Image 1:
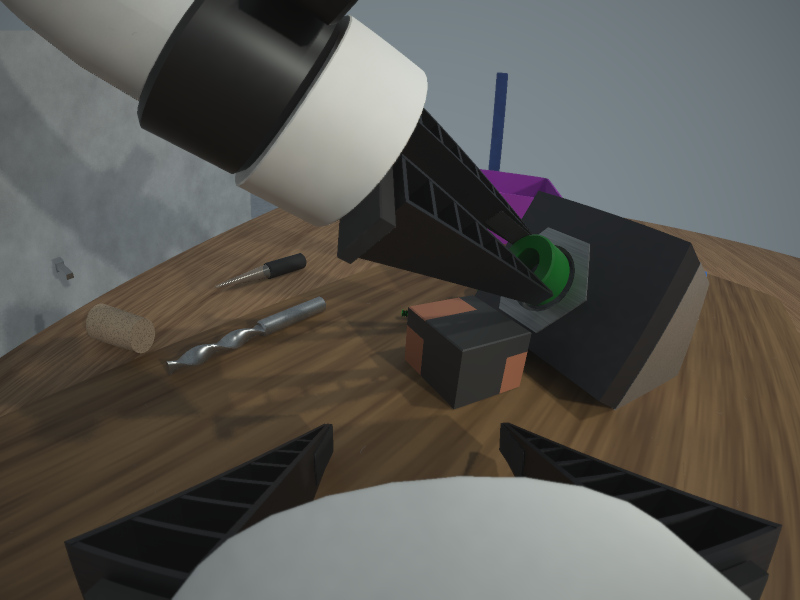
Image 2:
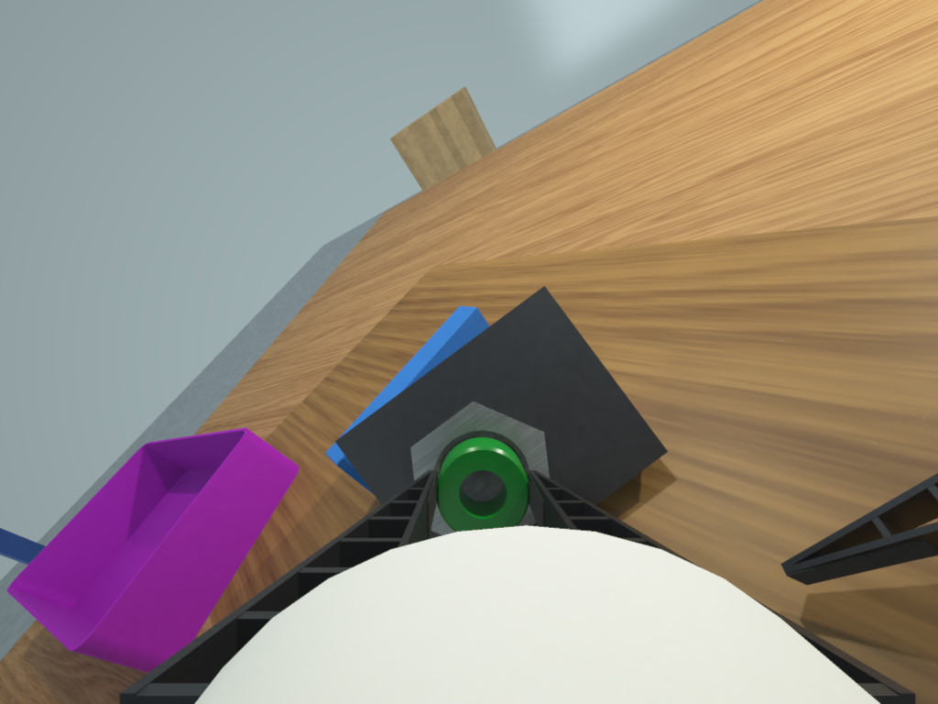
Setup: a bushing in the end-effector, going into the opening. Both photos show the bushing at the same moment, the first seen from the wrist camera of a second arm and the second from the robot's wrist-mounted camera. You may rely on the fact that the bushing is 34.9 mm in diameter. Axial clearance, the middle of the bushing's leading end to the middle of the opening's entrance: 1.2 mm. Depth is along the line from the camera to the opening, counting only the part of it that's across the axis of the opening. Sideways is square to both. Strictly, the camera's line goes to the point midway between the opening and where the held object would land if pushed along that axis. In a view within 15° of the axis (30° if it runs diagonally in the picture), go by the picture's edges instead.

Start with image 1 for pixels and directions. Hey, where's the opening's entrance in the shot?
(542, 277)
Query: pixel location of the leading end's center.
(541, 276)
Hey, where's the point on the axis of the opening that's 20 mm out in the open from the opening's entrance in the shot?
(523, 261)
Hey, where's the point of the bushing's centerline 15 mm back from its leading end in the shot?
(527, 264)
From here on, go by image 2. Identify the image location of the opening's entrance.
(481, 479)
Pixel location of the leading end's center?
(481, 479)
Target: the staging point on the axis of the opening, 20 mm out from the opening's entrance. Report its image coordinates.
(483, 496)
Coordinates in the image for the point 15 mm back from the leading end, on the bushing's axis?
(482, 492)
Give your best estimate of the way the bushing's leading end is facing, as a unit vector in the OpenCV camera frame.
[0.01, 0.01, 1.00]
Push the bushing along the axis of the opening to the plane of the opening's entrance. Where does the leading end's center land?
(481, 479)
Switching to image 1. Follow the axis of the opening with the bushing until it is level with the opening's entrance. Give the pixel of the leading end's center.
(542, 277)
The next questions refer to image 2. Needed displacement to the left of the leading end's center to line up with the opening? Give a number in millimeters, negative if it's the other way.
0.0
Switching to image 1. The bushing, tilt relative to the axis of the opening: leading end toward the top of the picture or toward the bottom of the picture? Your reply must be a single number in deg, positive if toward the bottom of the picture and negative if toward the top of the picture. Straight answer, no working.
0
